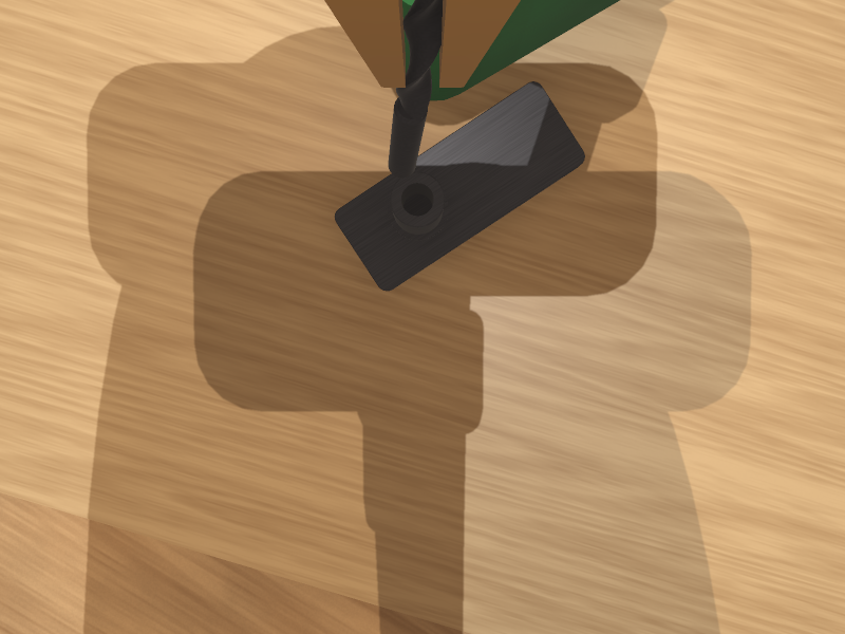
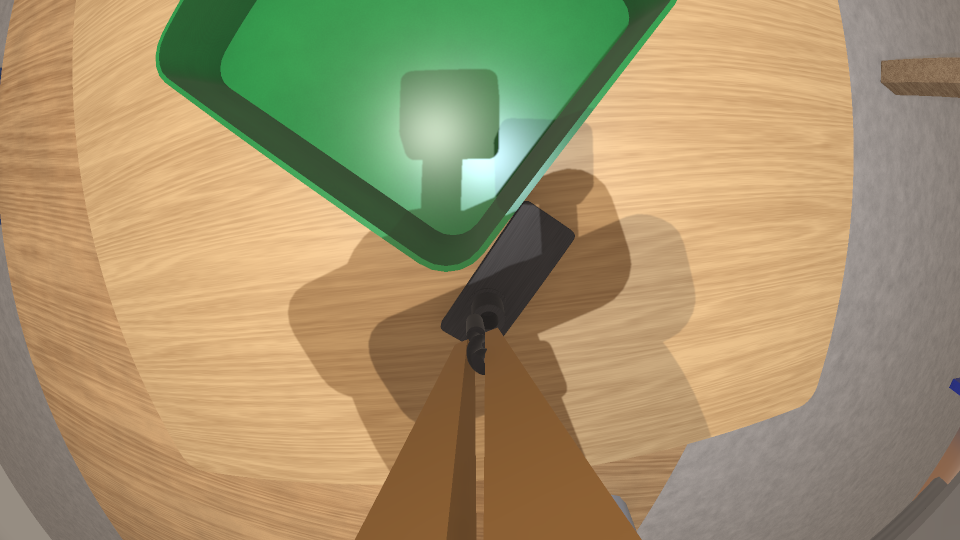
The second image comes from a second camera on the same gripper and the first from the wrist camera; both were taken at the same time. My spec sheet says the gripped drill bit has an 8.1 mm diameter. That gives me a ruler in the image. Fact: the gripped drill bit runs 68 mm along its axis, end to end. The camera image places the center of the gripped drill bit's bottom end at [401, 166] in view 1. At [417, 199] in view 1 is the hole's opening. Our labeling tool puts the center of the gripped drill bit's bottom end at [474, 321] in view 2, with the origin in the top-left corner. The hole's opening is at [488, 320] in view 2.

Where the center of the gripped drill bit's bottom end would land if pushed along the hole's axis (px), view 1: [403, 175]
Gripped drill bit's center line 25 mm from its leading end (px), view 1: [409, 119]
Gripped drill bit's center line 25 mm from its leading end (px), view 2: [475, 333]

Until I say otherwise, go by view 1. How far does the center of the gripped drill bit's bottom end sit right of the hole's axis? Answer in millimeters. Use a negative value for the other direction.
-4.6

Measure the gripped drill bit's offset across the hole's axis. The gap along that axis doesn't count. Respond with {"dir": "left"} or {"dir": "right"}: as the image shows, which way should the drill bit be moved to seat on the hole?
{"dir": "right"}

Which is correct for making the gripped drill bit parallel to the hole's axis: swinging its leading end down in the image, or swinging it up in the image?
Up

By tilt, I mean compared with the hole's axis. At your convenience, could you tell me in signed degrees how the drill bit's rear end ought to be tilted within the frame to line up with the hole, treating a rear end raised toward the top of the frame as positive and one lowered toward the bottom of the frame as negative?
-12°
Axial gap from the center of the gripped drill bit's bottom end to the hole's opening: 11.7 mm
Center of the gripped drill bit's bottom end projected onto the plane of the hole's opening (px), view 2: [474, 311]

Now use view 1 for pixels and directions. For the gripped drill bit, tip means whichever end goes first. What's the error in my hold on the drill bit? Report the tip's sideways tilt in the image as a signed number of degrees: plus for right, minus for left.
-7°

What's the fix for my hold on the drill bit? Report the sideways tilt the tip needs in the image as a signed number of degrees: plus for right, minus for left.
7°
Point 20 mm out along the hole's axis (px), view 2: [490, 338]

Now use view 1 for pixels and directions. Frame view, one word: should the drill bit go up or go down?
down

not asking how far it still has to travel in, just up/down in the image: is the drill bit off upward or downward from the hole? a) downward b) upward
b
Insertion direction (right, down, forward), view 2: [-0.01, -0.31, 0.95]
